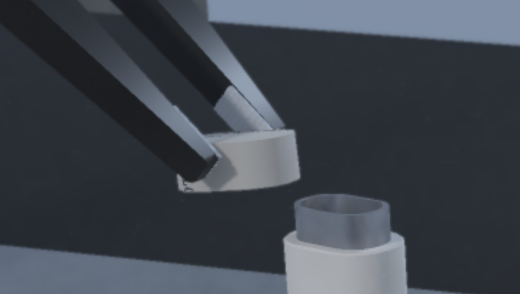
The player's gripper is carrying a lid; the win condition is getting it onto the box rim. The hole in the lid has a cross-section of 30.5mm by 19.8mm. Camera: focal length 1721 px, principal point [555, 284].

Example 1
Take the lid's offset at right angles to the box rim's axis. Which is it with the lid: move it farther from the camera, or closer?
Move it closer to the camera, 22.9 mm.
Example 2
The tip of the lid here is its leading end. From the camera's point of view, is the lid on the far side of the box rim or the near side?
The far side
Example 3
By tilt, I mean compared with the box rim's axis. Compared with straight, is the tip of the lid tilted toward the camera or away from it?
The tip is tilted 6° toward the camera.
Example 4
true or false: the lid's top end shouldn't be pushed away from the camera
true
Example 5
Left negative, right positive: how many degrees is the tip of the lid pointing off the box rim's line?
3°
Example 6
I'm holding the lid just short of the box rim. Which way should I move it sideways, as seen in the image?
Right.
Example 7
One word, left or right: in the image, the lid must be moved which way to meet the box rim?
right
